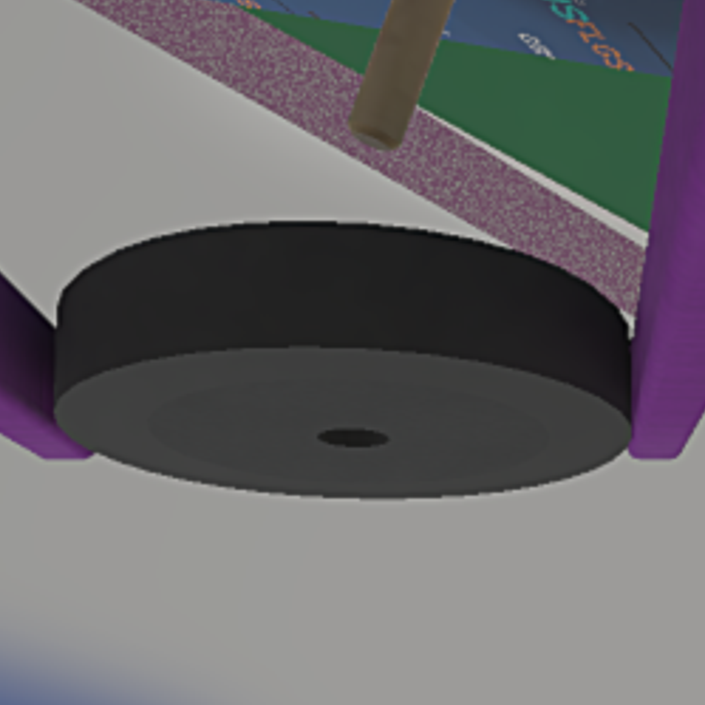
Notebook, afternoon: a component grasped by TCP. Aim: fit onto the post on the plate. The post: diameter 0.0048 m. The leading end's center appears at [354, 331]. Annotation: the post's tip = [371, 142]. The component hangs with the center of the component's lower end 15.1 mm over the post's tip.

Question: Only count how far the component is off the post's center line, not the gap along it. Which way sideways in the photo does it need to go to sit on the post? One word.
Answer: left
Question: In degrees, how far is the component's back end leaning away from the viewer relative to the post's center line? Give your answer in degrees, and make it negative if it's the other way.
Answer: -15
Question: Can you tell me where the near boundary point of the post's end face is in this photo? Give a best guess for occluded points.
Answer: [372, 137]
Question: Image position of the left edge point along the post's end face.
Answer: [351, 133]
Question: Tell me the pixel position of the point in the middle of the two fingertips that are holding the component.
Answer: [365, 415]
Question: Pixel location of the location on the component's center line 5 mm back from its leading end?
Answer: [353, 388]
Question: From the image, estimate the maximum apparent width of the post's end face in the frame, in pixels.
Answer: 43
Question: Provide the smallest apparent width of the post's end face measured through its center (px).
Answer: 9
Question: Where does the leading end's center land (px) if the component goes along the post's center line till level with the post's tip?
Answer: [415, 164]
